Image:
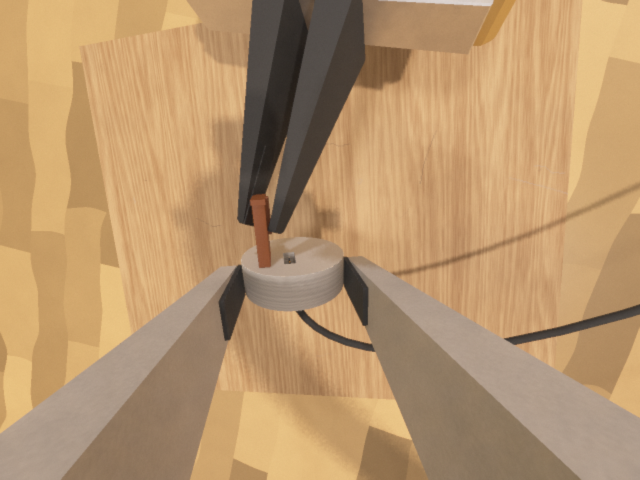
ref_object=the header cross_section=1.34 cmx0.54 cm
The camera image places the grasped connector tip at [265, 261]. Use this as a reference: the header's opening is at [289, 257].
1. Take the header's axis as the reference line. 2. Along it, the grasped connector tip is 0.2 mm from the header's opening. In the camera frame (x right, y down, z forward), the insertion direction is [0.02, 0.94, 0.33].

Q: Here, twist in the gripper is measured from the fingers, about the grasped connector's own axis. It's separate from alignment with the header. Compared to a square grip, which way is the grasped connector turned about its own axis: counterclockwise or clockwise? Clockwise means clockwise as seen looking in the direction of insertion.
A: Counterclockwise
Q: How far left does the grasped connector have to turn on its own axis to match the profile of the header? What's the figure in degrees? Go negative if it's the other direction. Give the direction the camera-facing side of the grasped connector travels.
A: 0
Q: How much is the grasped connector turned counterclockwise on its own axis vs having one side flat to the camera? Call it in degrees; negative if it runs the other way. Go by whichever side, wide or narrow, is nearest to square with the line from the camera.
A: -4
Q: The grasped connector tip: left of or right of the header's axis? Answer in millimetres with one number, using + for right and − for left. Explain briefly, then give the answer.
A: Tip at [265, 261], header at [289, 257]
Gap along the axis ≈ 0.2 mm
Pushed straight in, it lands at [265, 262]
Its miss has a component of 24.2 px left
Scale that way ≈ 2.25 px/mm
Offset = 24.2 / 2.25 = 10.8 mm
Answer: -10.8
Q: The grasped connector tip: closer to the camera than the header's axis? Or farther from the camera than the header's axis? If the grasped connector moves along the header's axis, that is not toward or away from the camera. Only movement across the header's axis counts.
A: Closer
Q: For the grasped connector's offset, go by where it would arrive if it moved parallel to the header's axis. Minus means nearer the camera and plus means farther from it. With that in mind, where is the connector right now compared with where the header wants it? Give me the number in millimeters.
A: -2.3 mm
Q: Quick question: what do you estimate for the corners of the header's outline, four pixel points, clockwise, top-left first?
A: [282, 252], [294, 252], [296, 263], [284, 264]
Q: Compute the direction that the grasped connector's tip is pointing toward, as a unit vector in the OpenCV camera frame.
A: [0.02, 0.94, 0.33]
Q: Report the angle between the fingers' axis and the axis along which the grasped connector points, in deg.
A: 25°
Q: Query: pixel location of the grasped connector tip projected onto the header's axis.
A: [289, 257]
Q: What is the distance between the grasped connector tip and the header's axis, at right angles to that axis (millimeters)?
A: 11.0 mm
